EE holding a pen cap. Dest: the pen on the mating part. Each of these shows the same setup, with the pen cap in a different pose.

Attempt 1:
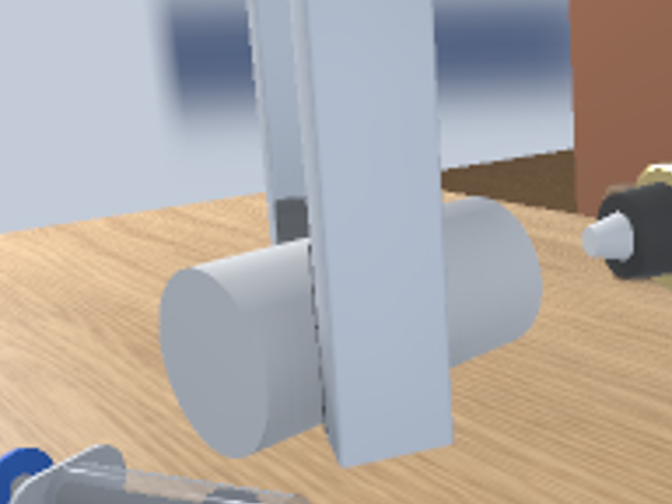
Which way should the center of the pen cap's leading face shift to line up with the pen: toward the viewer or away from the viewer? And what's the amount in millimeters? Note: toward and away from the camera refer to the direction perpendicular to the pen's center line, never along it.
1.7 mm away

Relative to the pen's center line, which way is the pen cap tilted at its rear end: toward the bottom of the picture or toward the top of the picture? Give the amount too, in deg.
6 deg down
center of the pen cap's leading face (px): [487, 269]
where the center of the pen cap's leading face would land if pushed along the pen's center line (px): [597, 249]

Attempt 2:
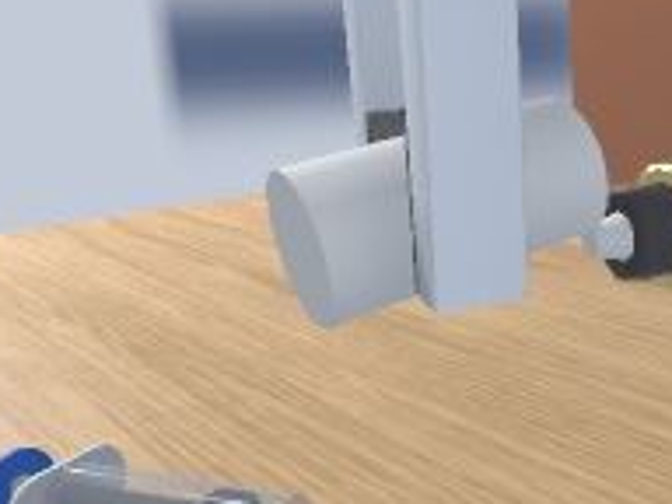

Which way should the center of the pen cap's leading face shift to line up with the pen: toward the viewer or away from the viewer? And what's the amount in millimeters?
1.1 mm away

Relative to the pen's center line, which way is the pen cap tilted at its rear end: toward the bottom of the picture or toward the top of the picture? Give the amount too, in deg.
9 deg down
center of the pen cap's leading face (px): [567, 164]
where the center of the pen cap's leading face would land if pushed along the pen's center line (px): [581, 163]

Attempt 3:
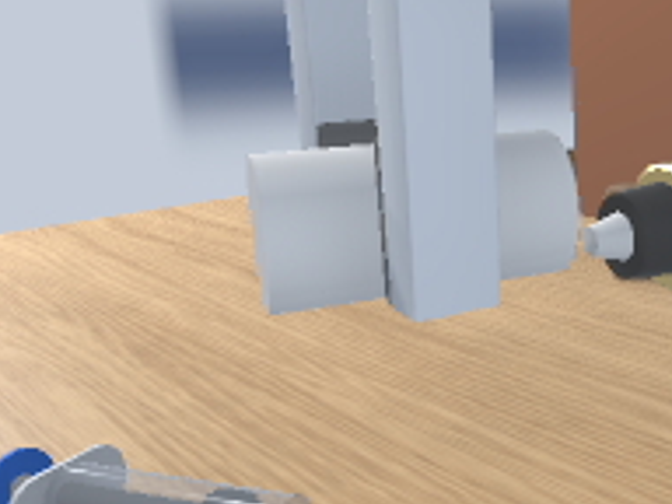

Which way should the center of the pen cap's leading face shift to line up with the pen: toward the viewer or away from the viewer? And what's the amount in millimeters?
1.0 mm away

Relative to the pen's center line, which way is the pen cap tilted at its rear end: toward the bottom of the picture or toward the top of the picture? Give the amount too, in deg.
2 deg up
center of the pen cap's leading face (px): [552, 200]
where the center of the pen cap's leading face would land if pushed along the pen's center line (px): [586, 195]

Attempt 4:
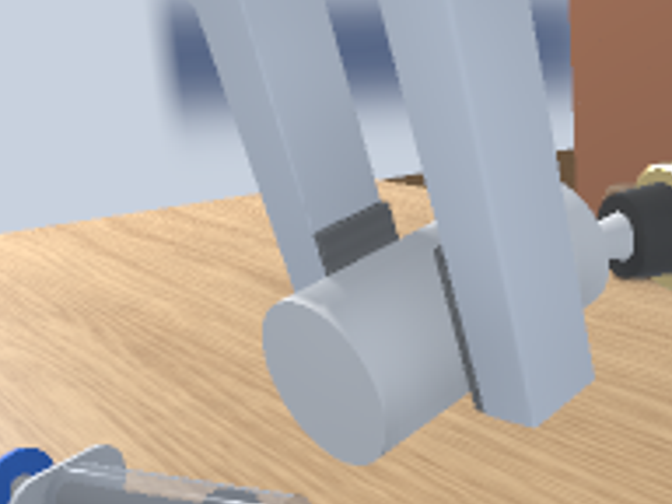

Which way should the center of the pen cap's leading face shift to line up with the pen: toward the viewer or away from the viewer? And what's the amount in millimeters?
2.8 mm away

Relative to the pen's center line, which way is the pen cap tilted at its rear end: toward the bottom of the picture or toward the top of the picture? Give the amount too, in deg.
16 deg down
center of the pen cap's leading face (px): [552, 241]
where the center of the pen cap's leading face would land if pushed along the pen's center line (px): [599, 233]

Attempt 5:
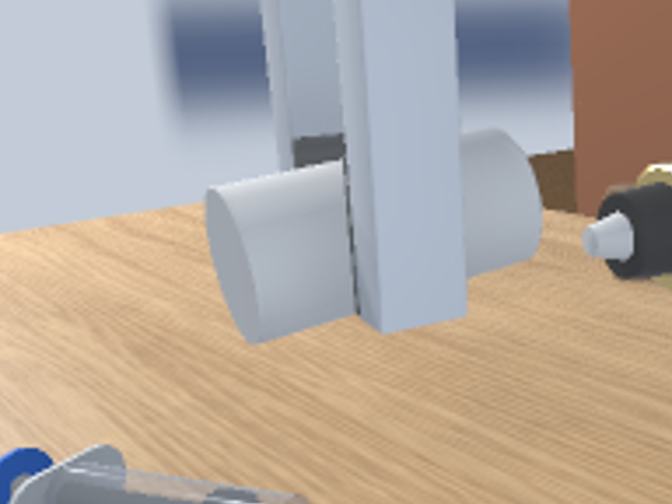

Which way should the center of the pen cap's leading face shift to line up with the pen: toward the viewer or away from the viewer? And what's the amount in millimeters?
6.1 mm toward

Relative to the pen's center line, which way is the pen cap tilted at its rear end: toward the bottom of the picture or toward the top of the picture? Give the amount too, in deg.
6 deg down
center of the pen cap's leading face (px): [506, 194]
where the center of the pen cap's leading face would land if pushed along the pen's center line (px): [557, 187]

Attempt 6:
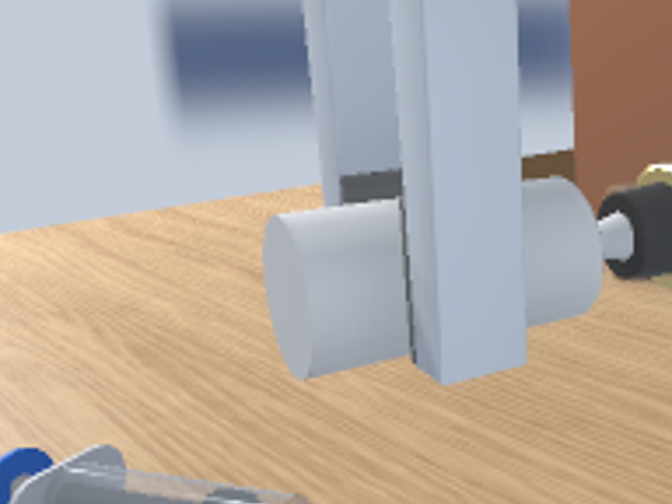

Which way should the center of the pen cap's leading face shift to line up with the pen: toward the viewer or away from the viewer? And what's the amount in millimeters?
0.0 mm

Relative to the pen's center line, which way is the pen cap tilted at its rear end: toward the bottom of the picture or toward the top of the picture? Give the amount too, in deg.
0 deg
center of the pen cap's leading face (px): [566, 246]
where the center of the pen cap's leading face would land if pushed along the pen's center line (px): [589, 242]

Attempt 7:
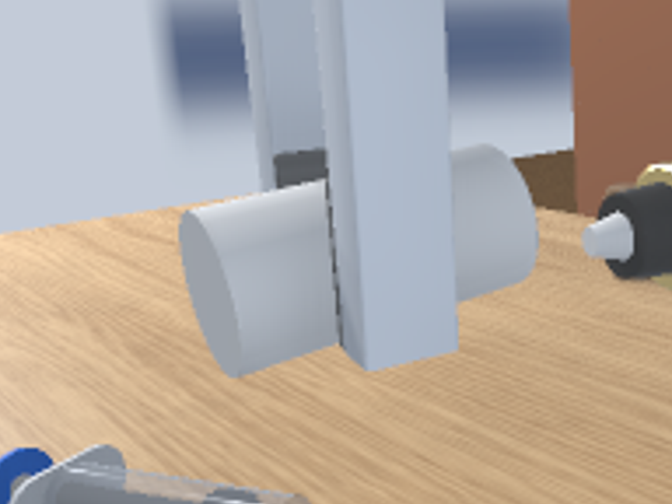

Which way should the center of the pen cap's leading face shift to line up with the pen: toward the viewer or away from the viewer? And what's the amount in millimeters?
1.7 mm toward

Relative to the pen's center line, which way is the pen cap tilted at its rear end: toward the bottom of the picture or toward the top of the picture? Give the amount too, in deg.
6 deg down
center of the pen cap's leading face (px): [498, 213]
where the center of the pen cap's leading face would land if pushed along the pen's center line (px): [576, 201]

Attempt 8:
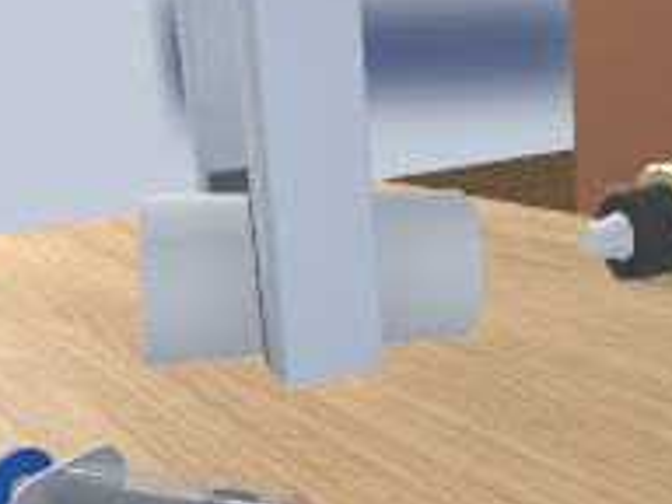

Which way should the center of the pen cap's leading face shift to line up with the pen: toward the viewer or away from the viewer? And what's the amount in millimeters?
3.7 mm toward

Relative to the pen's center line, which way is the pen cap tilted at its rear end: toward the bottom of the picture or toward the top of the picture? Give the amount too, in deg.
7 deg up
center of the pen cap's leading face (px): [460, 262]
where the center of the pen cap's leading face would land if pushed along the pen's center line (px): [574, 241]
